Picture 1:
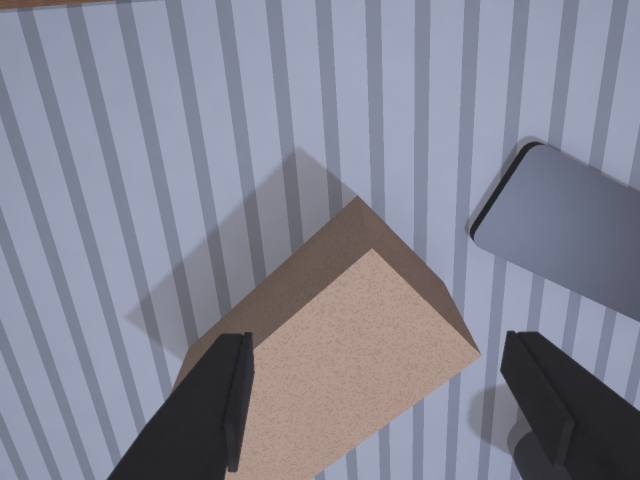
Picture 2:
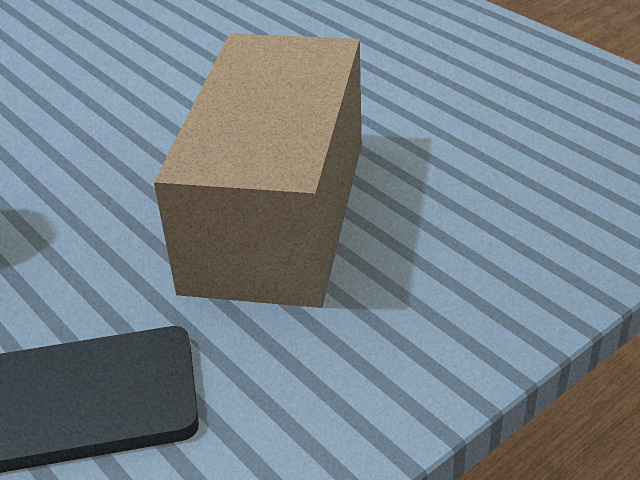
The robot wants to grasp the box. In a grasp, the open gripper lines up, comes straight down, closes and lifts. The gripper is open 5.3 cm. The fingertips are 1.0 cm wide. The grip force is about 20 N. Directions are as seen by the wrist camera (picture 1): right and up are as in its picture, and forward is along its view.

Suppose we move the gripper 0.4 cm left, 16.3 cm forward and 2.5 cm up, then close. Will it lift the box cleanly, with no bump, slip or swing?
No

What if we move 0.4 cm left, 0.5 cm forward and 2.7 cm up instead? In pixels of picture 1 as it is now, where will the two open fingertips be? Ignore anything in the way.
[240, 226] and [476, 225]

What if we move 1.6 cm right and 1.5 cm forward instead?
[328, 338] and [546, 336]
